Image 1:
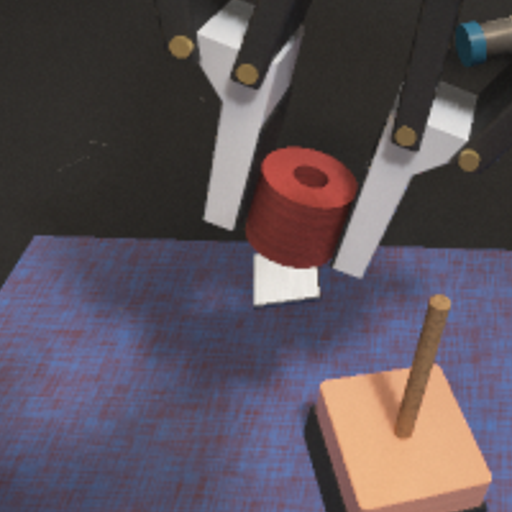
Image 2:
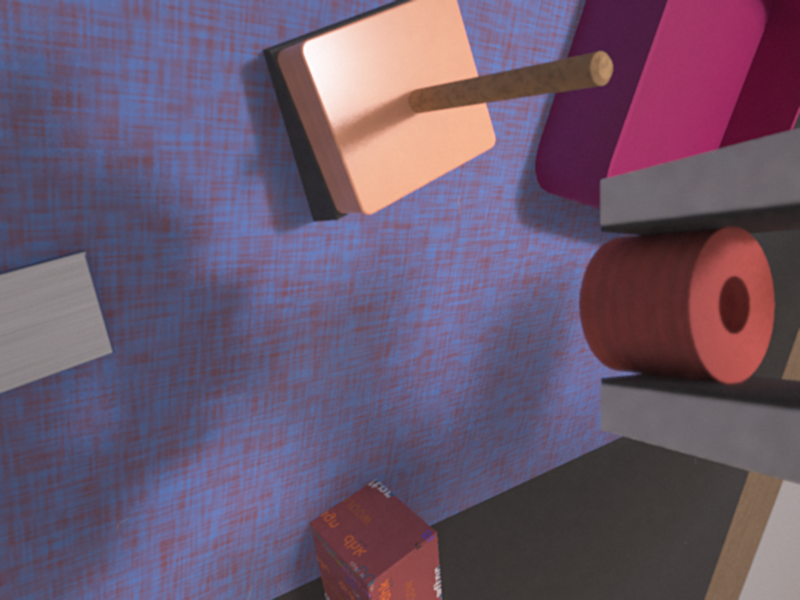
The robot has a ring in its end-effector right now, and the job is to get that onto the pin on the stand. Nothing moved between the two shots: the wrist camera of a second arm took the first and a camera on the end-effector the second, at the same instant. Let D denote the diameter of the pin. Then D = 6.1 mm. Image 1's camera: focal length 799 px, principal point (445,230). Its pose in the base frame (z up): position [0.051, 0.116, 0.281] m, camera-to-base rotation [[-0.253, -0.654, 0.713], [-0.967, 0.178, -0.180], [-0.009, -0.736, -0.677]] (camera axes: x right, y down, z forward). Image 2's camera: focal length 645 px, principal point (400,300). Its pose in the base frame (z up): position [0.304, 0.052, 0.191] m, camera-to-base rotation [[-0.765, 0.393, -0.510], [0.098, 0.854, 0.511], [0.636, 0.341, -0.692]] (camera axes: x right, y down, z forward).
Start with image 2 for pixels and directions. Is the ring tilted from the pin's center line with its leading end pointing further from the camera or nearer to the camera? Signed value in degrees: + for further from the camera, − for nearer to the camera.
1

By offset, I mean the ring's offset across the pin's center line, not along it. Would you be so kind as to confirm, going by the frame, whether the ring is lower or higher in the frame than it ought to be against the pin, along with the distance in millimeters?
Lower, 43.1 mm

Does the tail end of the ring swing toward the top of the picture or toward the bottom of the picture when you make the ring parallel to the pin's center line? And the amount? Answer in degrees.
8 degrees down

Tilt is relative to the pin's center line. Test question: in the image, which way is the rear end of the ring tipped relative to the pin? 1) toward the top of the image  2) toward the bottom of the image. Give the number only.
1
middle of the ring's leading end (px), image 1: (291,237)
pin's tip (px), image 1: (441,299)
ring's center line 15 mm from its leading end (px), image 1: (305,194)
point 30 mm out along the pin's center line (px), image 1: (465,214)
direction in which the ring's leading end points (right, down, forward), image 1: [-0.35, 0.75, 0.57]
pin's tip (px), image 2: (605,67)
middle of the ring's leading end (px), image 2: (623,304)
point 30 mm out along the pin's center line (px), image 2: (773,37)
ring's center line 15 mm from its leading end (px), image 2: (700,304)
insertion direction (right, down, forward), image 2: [-0.58, -0.14, 0.81]
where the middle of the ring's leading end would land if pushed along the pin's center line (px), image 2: (583,297)
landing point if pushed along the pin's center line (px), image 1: (288,263)
